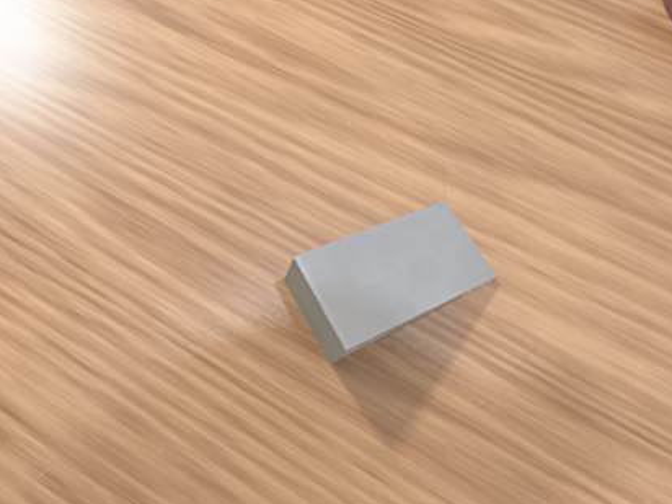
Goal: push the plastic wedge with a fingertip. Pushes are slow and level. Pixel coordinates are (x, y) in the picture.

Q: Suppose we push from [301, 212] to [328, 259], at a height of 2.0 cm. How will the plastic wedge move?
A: It slides, and turns counterclockwise by about 10° (seen from above).

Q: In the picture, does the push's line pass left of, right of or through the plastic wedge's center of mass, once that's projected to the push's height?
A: Left of it

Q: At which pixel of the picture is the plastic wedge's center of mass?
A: [373, 283]
